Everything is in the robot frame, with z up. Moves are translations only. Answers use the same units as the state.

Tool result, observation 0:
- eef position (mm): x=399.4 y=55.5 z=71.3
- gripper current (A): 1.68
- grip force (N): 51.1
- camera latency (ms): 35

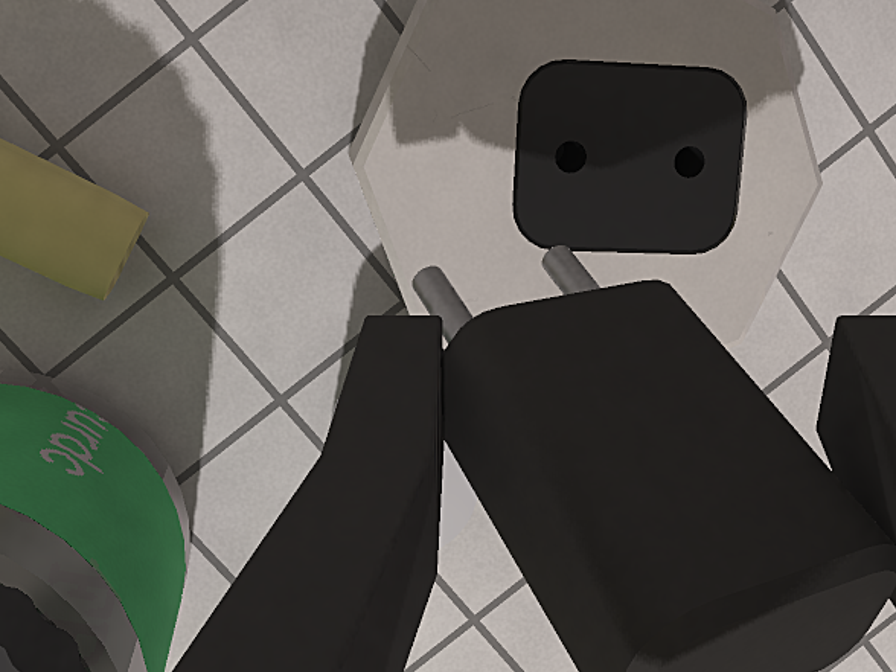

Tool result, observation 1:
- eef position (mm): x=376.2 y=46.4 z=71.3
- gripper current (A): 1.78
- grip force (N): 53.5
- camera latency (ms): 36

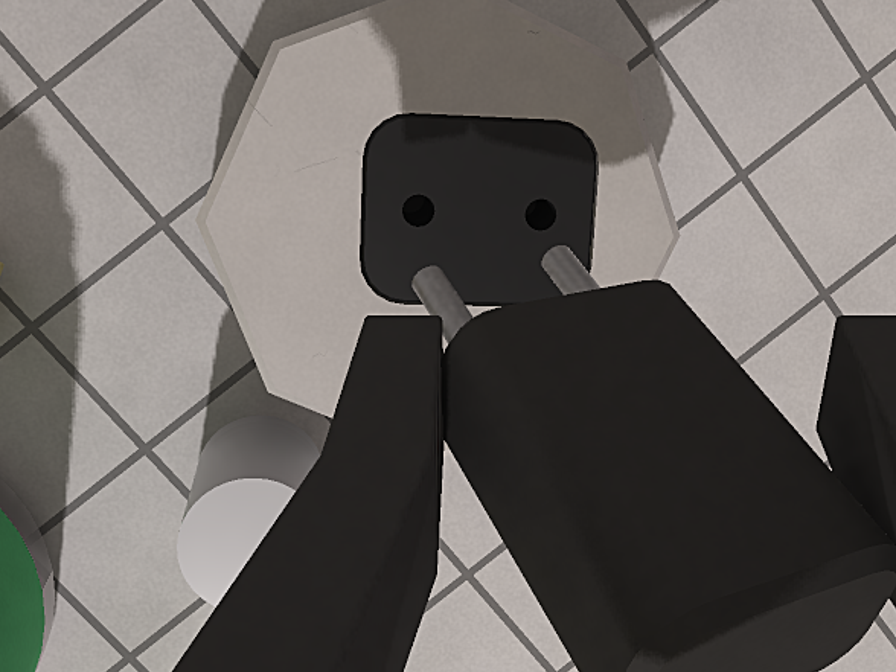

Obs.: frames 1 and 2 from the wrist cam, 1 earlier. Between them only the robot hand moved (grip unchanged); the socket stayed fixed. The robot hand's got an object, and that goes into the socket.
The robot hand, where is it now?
x=376.2 y=46.4 z=71.3

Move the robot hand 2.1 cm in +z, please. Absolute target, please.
x=376.2 y=46.4 z=92.3

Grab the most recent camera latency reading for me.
36 ms

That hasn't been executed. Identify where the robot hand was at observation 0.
x=399.4 y=55.5 z=71.3
